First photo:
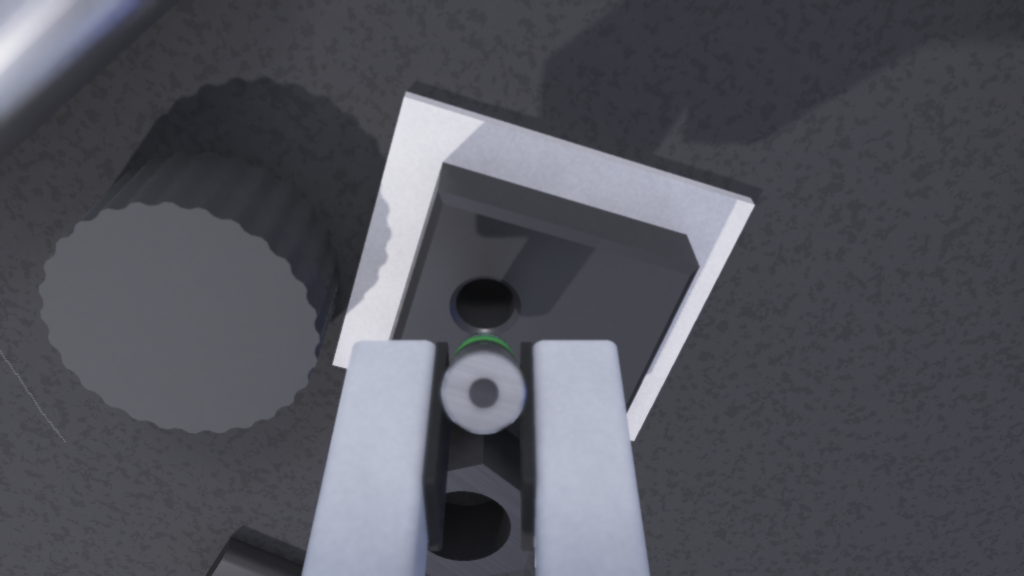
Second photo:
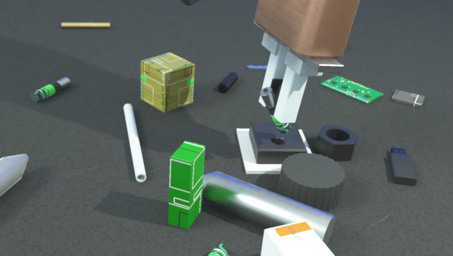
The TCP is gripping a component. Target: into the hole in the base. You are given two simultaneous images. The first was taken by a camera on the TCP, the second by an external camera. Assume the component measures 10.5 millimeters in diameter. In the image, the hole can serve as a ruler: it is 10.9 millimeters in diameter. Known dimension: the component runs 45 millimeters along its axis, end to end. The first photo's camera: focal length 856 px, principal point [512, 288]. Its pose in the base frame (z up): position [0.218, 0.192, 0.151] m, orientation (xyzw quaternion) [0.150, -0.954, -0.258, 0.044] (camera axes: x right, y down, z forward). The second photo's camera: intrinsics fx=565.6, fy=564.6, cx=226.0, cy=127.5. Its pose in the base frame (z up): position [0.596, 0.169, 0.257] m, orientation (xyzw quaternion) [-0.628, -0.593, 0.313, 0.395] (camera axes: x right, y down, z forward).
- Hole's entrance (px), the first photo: [485, 307]
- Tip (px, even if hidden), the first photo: [484, 362]
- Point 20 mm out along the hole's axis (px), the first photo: [482, 371]
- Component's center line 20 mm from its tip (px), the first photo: [484, 373]
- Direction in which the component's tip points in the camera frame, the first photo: [-0.03, 0.00, 1.00]
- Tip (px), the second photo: [285, 129]
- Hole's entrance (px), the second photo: [278, 140]
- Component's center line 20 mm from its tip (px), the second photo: [276, 112]
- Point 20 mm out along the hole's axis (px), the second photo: [281, 119]
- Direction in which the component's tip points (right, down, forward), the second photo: [0.41, 0.69, 0.60]
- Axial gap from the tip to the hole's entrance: 10 mm
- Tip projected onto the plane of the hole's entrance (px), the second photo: [283, 139]
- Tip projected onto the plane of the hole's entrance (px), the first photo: [485, 330]
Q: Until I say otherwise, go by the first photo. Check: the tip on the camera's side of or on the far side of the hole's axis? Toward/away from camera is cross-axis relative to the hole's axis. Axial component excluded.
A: Far side
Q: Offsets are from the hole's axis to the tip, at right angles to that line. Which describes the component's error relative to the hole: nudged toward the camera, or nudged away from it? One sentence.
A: It's nudged away from the camera.
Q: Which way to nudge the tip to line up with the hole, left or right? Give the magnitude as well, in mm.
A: 0 mm
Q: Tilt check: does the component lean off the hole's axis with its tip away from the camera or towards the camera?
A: Away
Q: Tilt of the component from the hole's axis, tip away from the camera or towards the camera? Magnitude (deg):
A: 30° away
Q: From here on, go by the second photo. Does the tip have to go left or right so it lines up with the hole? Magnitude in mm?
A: 4 mm left
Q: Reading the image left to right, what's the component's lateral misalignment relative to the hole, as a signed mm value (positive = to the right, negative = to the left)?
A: +4 mm
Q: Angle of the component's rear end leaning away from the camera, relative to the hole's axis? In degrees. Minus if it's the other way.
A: -16
